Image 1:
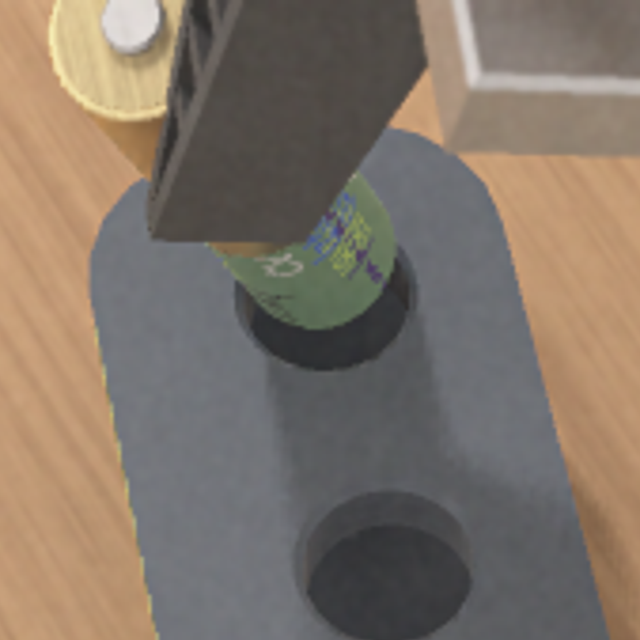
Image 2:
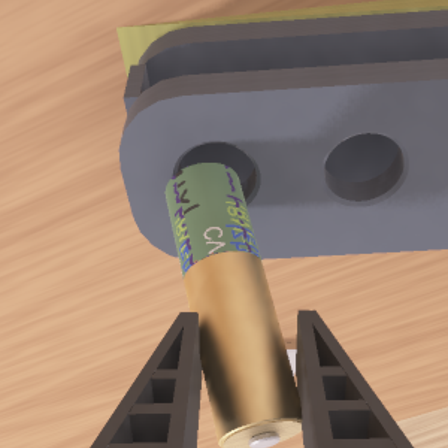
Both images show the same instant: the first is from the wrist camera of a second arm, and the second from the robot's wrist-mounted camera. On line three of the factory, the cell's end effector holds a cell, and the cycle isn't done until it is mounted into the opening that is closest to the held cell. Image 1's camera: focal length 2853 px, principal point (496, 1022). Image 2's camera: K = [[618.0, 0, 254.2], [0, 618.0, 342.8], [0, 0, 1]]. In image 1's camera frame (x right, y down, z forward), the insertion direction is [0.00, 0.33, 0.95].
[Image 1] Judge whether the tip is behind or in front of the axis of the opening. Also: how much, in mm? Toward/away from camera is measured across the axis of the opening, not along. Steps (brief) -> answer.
Image 1: tip at (320, 253), opening at (326, 293)
Image 2: tip at (202, 187), opening at (216, 180)
Let g be the gap along the axis, d the offset away from image 1's camera, and s the offset to the right in image 1
s ≈ -0.1 mm
In image 1 it looks 3.5 mm out along the axis: 0.55 g + 0.83 d = 3.5
In image 2 it looks -2.7 mm across the axis (right is positive): -1.0 d - 0.02 s = -2.7
Solving: g = 2.3 mm, d = 2.7 mm
Answer: behind, 2.7 mm
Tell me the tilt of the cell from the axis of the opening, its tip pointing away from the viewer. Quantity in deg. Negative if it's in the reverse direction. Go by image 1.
13
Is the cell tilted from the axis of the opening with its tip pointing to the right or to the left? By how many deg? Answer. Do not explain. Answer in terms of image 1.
right, 14°
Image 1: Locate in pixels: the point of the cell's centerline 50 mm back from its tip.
(136, 25)
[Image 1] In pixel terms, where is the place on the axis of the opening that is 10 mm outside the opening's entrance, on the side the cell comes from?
(319, 229)
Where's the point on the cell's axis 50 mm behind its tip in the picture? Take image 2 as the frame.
(263, 436)
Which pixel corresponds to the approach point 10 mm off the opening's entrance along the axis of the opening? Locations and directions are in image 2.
(215, 213)
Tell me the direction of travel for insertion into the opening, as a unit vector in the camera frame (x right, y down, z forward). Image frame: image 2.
[-0.02, -0.77, 0.64]
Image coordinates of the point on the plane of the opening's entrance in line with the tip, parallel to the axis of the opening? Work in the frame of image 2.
(202, 180)
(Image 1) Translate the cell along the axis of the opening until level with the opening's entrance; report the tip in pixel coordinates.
(322, 268)
